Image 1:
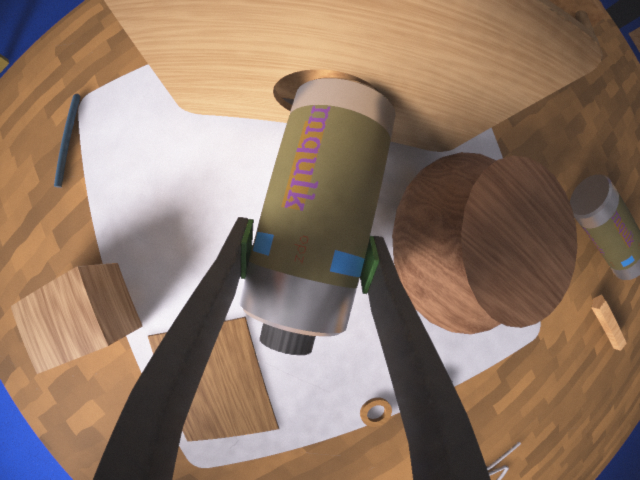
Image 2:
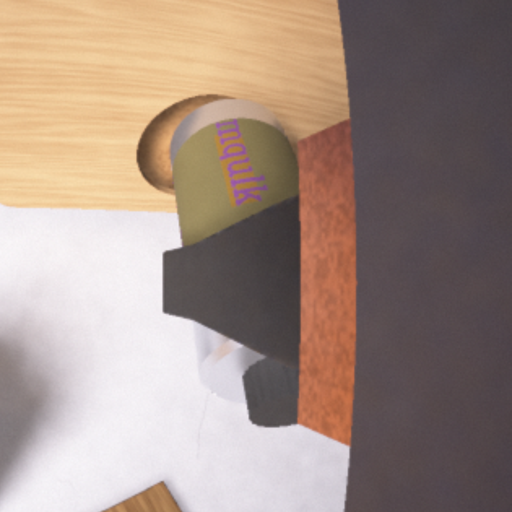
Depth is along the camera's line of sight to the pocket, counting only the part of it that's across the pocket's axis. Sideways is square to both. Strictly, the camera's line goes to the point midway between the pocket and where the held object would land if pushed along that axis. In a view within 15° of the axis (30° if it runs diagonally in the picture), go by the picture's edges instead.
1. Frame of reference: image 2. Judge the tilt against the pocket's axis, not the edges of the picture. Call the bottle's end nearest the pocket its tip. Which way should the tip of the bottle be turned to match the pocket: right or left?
Left
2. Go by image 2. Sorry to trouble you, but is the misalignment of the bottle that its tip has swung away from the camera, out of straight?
Yes
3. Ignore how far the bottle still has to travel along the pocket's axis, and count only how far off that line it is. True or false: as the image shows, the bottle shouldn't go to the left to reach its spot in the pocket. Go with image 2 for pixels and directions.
False
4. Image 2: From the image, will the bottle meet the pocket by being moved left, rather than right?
Yes
